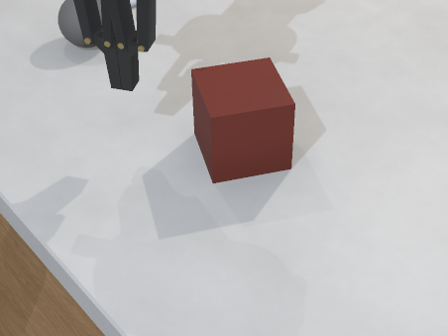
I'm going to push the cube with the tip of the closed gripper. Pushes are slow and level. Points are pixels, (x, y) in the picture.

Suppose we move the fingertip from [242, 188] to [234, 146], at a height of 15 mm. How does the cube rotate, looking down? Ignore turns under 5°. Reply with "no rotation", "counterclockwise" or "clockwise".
clockwise
